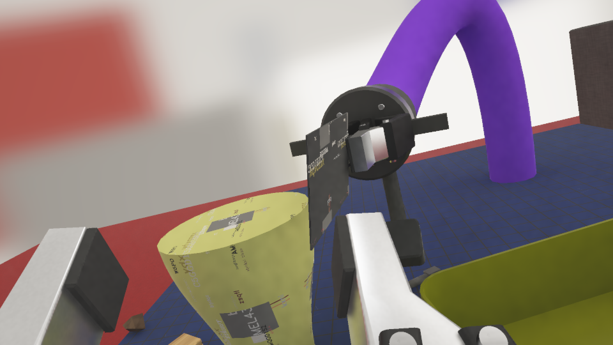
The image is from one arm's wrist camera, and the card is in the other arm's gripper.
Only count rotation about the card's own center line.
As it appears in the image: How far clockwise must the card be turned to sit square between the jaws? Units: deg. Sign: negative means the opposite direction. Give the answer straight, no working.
-11
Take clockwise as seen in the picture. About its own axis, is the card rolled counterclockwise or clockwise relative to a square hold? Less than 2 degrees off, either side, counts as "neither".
clockwise
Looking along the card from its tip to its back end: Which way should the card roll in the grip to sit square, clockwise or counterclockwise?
counterclockwise
